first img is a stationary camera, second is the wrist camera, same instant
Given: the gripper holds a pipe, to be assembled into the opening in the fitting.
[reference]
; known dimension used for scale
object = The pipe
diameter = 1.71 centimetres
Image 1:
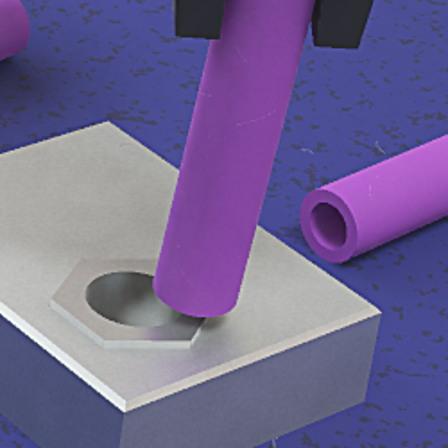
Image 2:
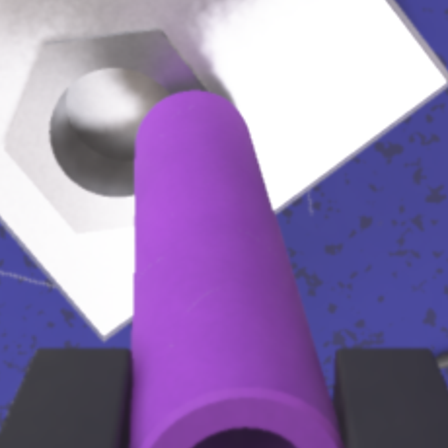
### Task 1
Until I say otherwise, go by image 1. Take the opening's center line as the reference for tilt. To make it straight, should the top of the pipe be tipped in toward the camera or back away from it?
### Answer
It should be tipped 3.0 degrees back away from the camera.

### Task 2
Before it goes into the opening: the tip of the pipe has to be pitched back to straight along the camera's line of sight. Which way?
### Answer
Toward the lens

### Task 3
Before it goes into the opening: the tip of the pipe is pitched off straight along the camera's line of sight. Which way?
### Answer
Away from the lens

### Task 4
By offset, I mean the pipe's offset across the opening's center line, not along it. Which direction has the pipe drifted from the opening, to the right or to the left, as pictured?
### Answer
It has drifted to the right.

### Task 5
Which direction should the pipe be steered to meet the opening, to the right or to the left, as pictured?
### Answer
It should be steered to the left.

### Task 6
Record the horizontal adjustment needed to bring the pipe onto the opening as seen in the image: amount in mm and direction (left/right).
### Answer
12 mm left

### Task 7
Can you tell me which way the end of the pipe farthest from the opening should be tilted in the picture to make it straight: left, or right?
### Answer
Left
